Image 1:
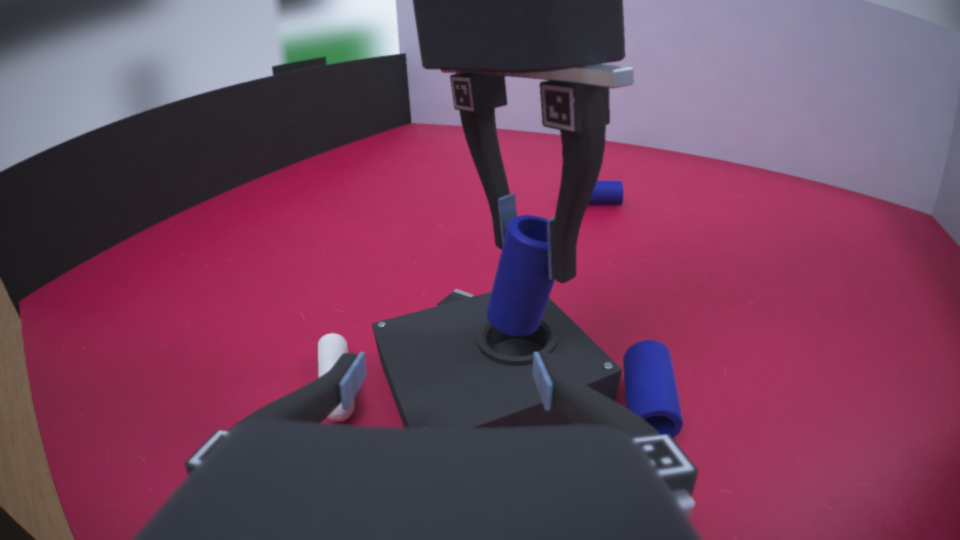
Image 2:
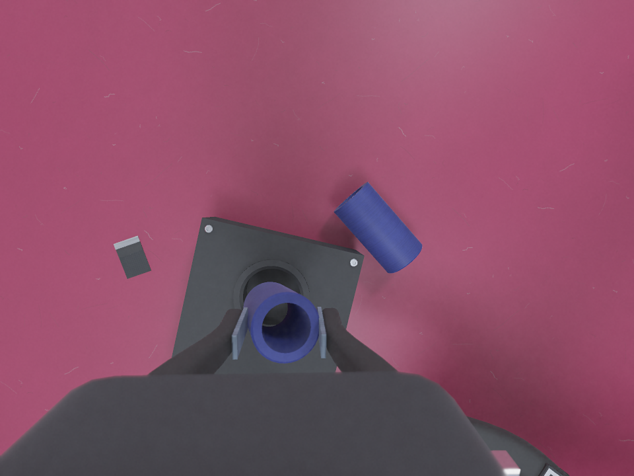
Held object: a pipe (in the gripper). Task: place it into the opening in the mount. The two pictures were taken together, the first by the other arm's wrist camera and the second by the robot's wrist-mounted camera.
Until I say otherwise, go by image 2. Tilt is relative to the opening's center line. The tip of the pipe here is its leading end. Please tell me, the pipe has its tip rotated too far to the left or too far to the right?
Too far to the left.
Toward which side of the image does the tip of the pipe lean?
Left
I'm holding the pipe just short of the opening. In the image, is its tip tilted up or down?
Down
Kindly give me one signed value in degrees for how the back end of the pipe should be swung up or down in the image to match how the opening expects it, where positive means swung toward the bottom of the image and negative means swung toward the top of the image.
+7°
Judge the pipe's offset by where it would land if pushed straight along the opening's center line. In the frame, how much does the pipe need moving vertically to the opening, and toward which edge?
2.6 mm, toward the top edge
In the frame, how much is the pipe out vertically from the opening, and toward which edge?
2.6 mm, toward the bottom edge
